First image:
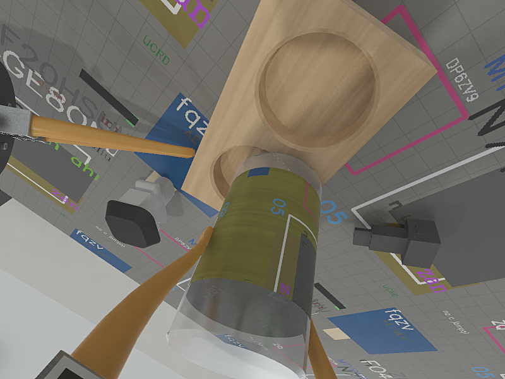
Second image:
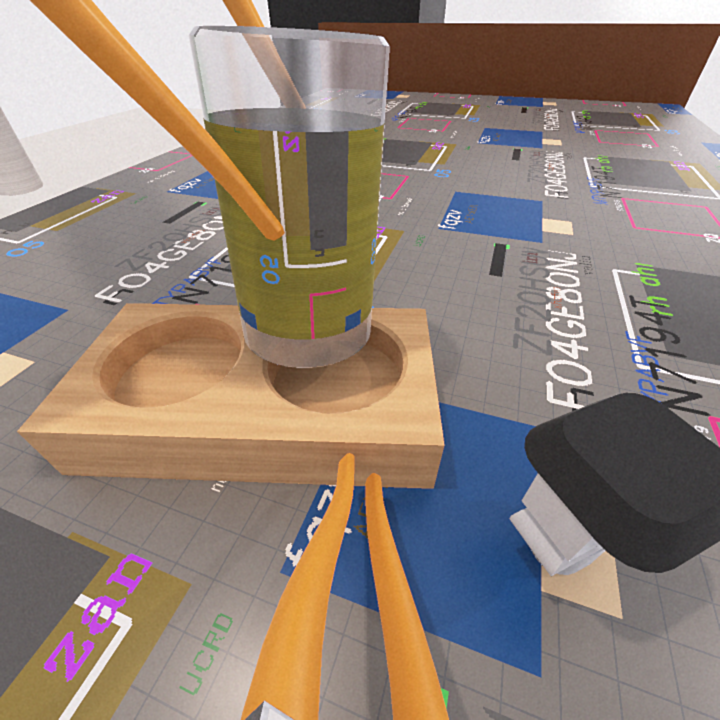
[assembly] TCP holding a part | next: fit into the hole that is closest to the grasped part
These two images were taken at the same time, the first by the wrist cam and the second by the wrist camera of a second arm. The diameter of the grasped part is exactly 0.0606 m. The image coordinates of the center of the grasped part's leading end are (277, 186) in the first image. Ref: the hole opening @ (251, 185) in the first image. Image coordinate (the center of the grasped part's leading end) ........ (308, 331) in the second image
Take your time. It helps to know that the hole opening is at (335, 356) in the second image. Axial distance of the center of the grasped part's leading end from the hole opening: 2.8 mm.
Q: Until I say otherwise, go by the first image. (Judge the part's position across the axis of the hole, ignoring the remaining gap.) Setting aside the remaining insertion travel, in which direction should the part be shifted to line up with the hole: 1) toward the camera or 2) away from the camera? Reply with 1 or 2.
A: 2
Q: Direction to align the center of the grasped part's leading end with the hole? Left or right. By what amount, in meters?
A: 0.0176 m left
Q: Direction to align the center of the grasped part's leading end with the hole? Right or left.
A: Left
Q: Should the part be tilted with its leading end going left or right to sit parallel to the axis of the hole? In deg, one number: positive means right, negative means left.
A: +4
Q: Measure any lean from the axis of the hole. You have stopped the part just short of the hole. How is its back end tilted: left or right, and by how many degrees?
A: Right, 4°
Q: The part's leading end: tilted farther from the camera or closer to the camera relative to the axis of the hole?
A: Closer
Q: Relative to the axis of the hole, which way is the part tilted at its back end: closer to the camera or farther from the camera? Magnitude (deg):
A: 3° farther
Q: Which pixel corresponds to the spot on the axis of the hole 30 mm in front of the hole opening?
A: (238, 212)
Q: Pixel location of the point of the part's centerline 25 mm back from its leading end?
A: (271, 212)
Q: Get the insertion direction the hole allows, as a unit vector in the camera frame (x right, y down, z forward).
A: [0.28, -0.62, 0.73]
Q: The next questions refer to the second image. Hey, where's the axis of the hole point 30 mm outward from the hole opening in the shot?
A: (331, 303)
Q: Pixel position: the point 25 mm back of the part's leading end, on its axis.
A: (305, 284)
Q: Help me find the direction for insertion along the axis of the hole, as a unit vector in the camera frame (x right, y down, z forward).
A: [0.01, 0.73, 0.68]
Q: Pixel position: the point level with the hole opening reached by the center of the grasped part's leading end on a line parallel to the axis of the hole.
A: (308, 335)
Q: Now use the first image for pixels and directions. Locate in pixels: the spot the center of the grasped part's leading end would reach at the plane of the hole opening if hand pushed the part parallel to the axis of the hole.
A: (278, 183)
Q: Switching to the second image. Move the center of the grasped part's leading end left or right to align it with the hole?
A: Right
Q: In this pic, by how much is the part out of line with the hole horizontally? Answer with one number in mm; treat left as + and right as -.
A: +11.6 mm
